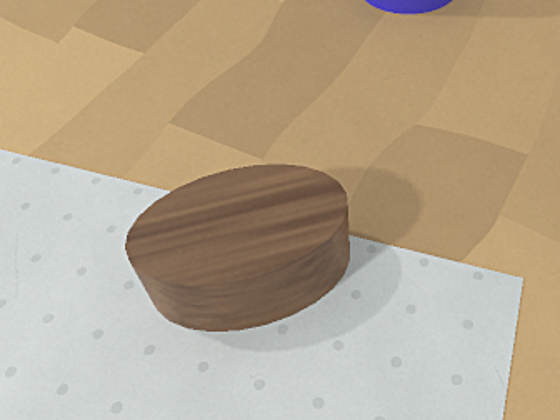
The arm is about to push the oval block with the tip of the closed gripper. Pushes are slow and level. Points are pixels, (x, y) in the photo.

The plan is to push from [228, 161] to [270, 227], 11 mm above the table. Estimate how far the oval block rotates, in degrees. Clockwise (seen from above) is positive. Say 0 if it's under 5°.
27
